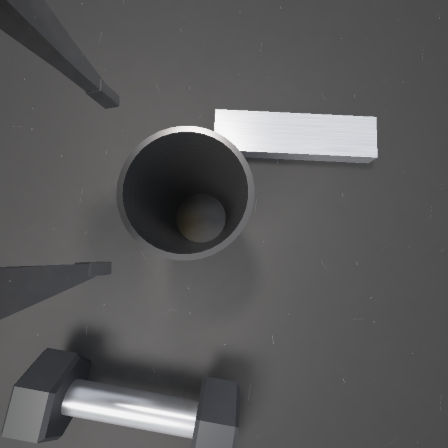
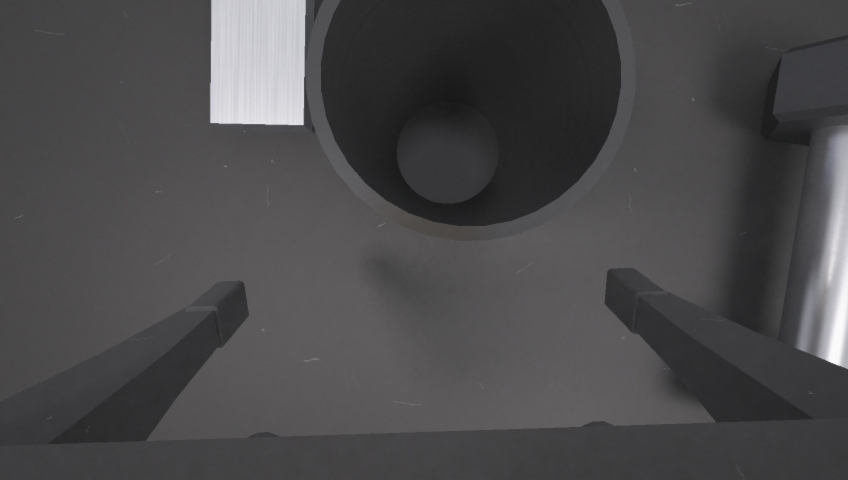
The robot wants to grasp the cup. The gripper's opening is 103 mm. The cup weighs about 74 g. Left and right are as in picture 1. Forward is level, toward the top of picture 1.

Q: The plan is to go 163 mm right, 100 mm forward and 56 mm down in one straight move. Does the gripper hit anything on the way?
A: Yes
